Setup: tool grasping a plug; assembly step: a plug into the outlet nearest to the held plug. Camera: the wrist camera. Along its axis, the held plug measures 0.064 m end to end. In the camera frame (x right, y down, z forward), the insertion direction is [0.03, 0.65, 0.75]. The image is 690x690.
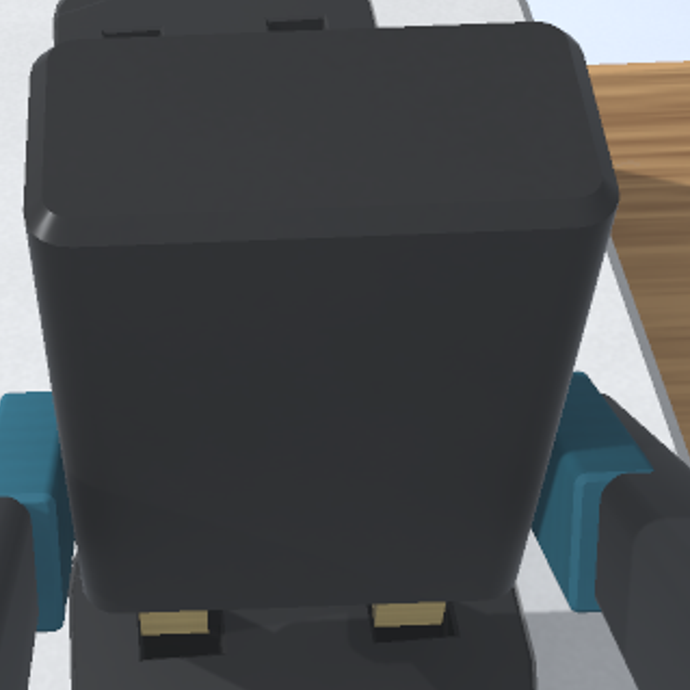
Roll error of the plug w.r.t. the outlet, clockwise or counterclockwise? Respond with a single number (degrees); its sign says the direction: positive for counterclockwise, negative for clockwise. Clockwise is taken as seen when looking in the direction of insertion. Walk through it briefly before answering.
Across its tip, its midline runs from (141, 618) to (438, 608)
Matched to the outlet, that would run from (141, 625) to (437, 601)
So it's rolled about 3° clockwise
=> -3

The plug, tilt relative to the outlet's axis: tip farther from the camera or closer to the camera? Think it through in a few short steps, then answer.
Tip at (289, 613)
50 mm back along its center line: (306, 265)
If it were straight, that would be at (301, 230)
The difference has a component of 34.0 px closer to the camera
At about 9.81 px/mm, that's 34.0 / 9.81 = 3.5 mm
Its top leans asin(3.5 / 50) = 4° that way, so its tip points farther from the camera
=> farther

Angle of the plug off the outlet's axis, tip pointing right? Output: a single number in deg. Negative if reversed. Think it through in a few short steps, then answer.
Tip at (289, 613)
50 mm back along its center line: (306, 265)
If it were straight, that would be at (301, 230)
The difference has a component of 6.0 px right
At about 14.12 px/mm, that's 6.0 / 14.12 = 0.4 mm
Its top leans asin(0.4 / 50) = 0° that way
=> 0

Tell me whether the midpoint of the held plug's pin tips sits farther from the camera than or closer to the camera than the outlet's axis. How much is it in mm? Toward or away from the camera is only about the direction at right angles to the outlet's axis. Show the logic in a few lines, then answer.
Tip at (289, 613), outlet at (296, 622)
Gap along the axis ≈ 0.3 mm
Pushed straight in, it lands at (289, 615)
Its miss has a component of 6.8 px farther from the camera
Scale that way ≈ 8.9 px/mm
Offset = 6.8 / 8.9 = 0.8 mm
=> 0.8 mm farther

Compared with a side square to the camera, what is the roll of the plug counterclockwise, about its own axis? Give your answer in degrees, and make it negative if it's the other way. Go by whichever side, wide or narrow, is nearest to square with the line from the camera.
6

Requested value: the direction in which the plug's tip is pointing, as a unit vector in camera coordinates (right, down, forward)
[0.03, 0.60, 0.80]
